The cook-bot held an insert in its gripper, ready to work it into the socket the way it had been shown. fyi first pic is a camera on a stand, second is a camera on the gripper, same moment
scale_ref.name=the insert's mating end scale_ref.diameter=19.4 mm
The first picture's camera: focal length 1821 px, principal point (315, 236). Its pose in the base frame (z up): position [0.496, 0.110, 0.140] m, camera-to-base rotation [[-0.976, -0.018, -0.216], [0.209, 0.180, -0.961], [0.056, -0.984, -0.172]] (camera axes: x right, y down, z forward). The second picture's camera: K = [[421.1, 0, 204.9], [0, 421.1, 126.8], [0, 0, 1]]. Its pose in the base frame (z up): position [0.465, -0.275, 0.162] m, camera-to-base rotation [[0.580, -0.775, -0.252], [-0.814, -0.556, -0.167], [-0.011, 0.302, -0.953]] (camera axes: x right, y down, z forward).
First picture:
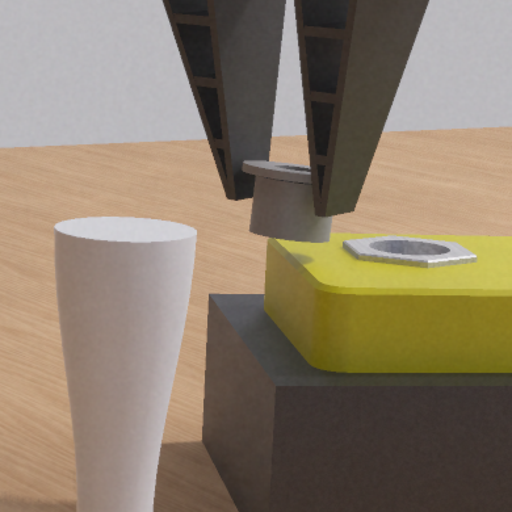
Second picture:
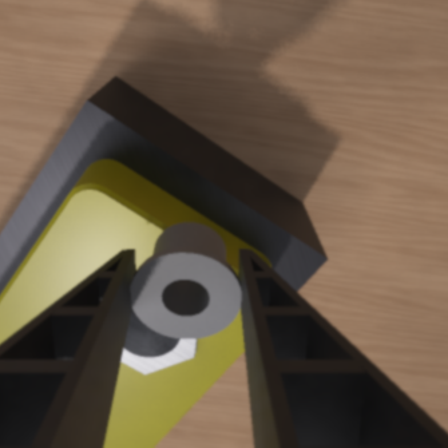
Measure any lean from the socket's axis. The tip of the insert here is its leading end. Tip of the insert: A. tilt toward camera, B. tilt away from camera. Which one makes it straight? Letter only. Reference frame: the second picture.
B
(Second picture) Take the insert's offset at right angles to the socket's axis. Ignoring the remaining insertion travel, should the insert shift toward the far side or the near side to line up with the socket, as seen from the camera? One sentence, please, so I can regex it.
It should shift toward the far side.
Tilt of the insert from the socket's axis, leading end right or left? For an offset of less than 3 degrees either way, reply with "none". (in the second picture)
none
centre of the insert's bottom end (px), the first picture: (289, 235)
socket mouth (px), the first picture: (409, 247)
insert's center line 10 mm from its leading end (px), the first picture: (294, 194)
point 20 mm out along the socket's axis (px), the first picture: (414, 167)
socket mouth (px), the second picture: (148, 331)
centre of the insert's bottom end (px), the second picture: (189, 252)
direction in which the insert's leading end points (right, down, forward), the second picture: [0.03, -0.38, 0.92]
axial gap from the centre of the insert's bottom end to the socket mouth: 4 mm
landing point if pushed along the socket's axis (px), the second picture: (190, 244)
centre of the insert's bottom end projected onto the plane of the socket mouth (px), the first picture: (288, 250)
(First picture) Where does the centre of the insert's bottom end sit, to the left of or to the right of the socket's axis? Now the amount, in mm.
left, 29 mm
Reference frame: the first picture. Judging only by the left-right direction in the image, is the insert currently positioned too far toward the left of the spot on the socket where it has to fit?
Yes
